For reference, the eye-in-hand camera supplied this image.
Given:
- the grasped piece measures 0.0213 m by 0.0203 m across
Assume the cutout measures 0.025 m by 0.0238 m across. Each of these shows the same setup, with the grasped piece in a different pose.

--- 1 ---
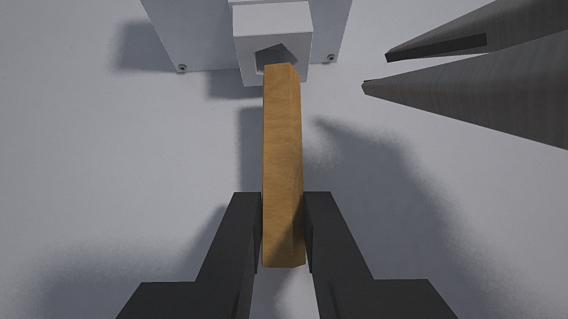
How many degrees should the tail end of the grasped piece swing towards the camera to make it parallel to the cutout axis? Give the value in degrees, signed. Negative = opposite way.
+9

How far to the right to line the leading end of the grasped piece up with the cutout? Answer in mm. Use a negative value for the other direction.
-2.4

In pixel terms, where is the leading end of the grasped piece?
(280,73)

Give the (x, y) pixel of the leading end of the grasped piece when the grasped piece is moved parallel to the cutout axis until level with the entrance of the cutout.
(278,62)

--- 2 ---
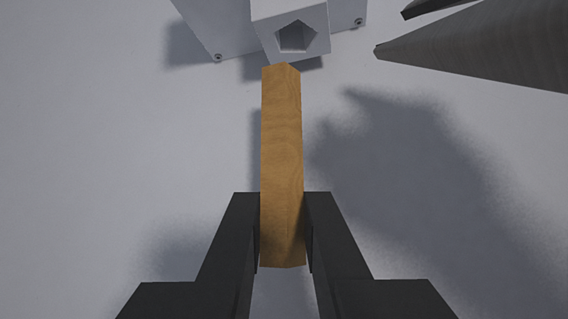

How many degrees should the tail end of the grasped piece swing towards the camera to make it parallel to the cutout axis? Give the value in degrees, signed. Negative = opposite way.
+4

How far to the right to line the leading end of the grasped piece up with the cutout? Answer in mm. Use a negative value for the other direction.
+10.7

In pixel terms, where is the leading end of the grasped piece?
(280,73)

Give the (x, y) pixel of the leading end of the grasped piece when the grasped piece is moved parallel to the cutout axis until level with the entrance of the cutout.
(277,40)

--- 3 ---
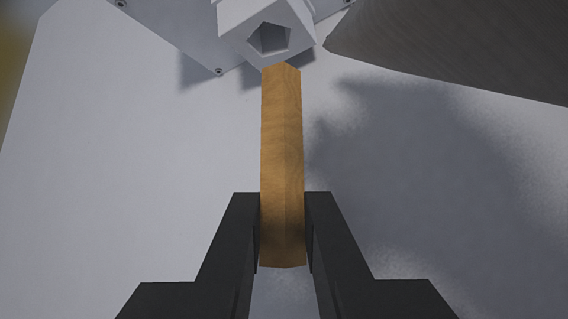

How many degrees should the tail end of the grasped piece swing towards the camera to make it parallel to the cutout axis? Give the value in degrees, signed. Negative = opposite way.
+3

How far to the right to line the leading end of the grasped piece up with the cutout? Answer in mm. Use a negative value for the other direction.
-3.1

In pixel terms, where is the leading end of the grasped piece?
(280,73)

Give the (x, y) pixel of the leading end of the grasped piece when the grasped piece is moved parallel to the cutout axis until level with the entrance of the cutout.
(276,48)

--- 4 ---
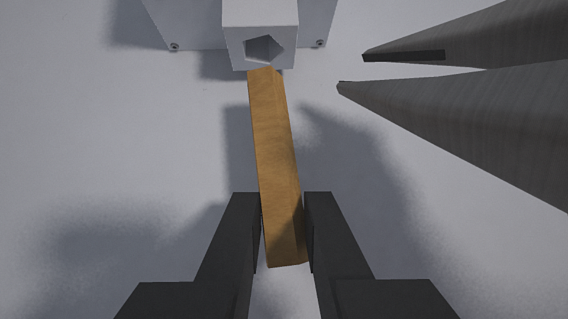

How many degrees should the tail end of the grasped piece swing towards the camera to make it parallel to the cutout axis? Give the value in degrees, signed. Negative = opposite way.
-2

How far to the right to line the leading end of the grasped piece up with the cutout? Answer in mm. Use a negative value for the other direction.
0.0

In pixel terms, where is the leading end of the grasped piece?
(263,77)

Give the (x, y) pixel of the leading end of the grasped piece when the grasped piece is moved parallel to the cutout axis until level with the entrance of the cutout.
(262,48)

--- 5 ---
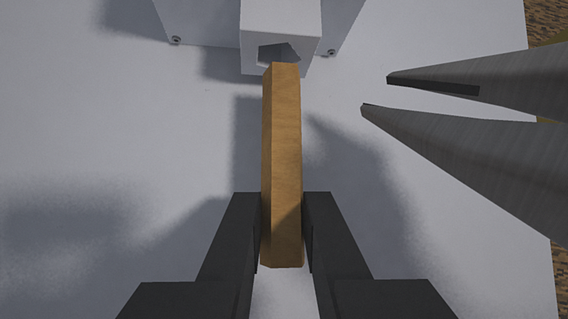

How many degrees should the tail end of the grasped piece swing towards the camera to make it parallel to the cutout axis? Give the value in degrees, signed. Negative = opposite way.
0

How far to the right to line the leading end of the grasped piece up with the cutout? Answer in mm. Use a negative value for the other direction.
-2.9

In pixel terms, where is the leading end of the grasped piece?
(282,72)

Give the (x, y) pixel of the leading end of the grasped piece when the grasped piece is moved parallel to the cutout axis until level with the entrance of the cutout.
(282,58)

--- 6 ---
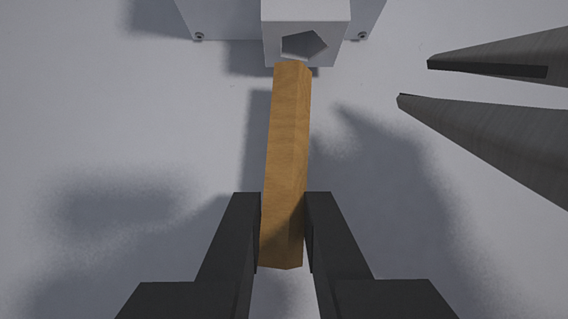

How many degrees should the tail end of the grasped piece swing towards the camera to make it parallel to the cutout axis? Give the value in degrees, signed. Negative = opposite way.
-2

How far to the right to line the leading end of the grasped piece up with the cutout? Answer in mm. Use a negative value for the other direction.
+6.0

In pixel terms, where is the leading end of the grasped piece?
(291,70)

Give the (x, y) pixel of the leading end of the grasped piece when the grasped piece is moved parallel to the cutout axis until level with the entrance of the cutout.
(291,55)
